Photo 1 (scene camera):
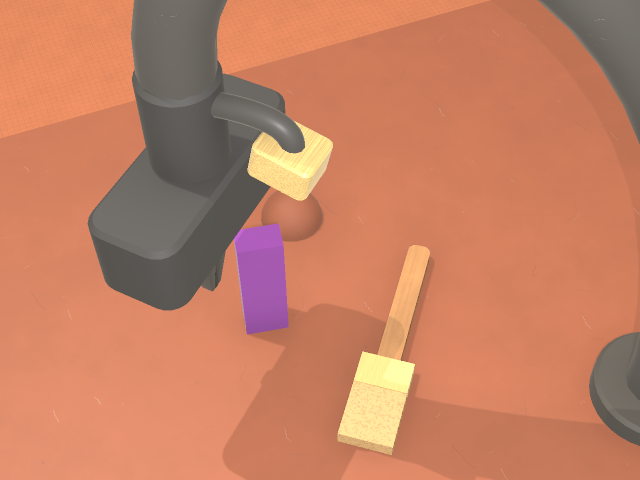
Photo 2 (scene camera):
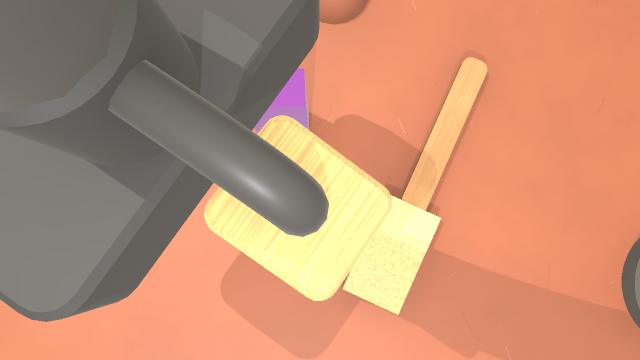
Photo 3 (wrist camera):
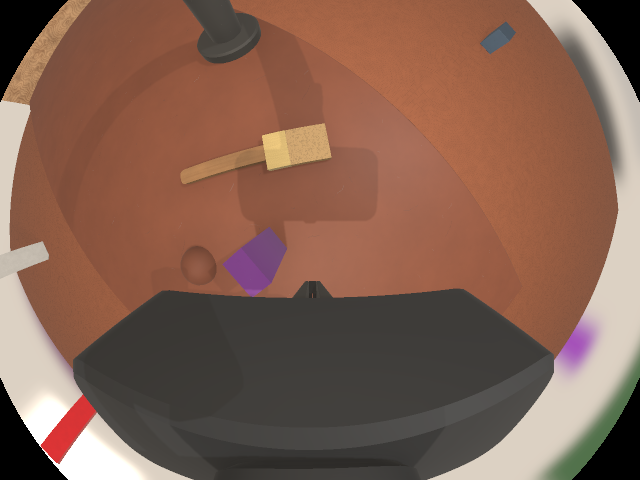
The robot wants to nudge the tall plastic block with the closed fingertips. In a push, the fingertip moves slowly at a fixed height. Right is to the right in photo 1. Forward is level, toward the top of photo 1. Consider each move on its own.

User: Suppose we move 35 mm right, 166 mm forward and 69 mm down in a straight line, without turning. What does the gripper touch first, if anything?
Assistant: The tall plastic block

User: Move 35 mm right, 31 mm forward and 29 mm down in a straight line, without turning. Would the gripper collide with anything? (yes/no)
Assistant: yes

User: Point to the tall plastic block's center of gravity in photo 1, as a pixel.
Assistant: [262, 281]

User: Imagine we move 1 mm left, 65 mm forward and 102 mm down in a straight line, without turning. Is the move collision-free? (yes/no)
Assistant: no
